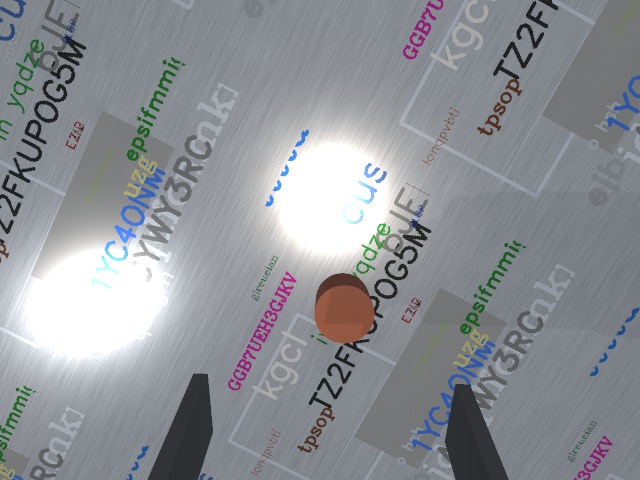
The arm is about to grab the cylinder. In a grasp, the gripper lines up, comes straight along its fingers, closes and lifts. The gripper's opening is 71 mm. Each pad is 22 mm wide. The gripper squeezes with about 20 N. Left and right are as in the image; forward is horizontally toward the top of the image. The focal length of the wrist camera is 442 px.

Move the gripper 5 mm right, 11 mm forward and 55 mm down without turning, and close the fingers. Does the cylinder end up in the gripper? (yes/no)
no

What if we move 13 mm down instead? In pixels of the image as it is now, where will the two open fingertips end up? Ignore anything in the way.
[221, 381] and [438, 390]
